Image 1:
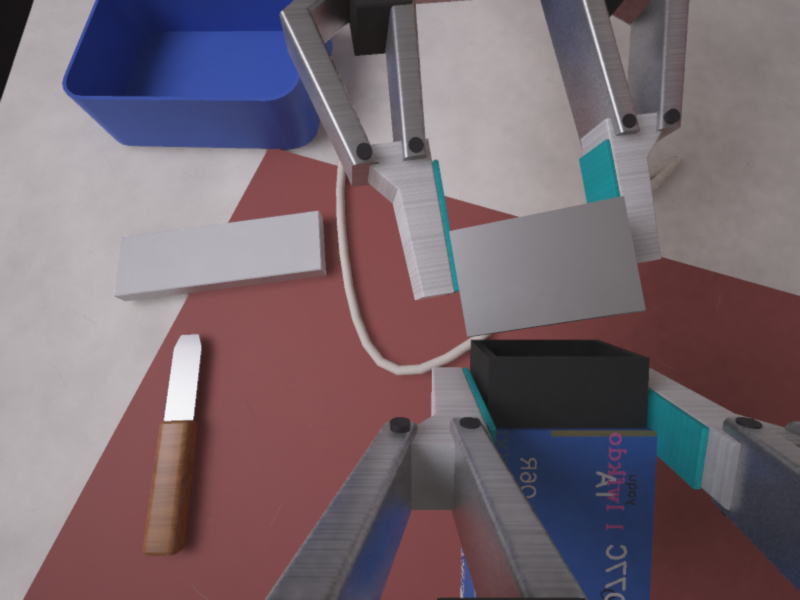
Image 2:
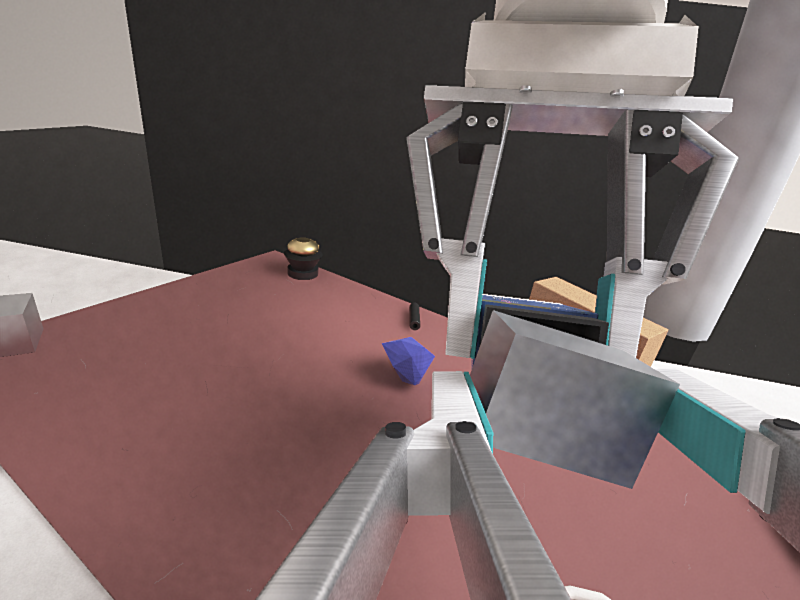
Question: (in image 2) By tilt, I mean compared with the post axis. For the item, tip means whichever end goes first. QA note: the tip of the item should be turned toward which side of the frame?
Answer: Right
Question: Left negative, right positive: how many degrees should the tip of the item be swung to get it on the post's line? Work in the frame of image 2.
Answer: 8.5°
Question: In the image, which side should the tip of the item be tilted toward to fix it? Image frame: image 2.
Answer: Right
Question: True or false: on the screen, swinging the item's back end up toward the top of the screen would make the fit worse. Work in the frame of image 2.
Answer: False
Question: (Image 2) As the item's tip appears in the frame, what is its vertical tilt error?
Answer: Tip tilted up
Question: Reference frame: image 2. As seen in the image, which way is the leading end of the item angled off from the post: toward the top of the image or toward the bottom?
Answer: top
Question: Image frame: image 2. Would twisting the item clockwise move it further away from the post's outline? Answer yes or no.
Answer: Yes
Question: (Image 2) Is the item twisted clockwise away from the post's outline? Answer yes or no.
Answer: Yes
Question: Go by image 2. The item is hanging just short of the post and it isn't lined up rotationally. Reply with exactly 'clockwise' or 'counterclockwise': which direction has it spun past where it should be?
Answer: clockwise
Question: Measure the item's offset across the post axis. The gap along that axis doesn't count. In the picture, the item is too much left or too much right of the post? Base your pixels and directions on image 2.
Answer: Too much left
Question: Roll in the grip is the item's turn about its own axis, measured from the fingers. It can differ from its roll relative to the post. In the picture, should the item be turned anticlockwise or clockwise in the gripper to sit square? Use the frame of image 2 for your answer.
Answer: anticlockwise
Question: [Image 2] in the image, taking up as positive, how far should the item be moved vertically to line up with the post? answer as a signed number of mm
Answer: +6 mm
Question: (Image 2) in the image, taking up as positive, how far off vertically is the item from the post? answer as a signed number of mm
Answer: -6 mm
